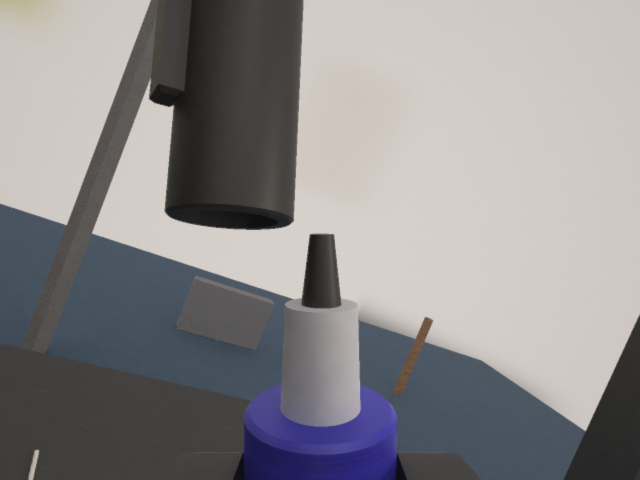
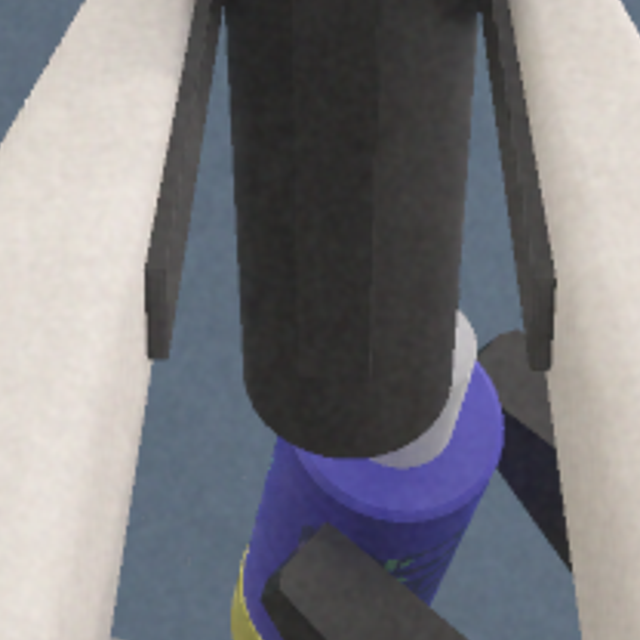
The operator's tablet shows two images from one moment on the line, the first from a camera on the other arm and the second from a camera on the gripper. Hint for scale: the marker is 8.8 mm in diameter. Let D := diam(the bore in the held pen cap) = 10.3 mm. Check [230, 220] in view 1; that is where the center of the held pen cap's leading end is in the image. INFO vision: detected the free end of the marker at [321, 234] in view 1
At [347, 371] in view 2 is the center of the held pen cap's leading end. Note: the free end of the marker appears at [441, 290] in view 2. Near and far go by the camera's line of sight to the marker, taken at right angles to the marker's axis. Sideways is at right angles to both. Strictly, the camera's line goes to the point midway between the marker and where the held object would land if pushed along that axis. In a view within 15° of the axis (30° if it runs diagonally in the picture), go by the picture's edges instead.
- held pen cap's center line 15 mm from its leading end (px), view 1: [239, 90]
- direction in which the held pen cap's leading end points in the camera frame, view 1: [-0.04, 0.99, -0.13]
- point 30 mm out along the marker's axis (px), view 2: [534, 30]
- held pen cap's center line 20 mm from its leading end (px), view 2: [349, 169]
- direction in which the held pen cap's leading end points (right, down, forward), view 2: [0.05, 0.73, 0.68]
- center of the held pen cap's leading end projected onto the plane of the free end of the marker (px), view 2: [344, 381]
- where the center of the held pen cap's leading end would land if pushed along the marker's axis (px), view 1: [231, 233]
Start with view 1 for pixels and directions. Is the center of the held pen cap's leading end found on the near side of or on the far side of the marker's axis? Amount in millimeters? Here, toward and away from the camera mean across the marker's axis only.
far side, 1.4 mm
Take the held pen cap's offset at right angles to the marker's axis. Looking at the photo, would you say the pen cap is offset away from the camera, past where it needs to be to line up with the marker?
Yes
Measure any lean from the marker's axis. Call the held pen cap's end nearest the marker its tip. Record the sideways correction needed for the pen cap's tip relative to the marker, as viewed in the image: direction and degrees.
Right, 3°
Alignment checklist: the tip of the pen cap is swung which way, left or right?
left
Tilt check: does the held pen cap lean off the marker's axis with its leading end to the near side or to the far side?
near side
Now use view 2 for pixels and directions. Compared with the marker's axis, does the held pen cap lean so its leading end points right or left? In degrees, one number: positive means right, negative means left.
10
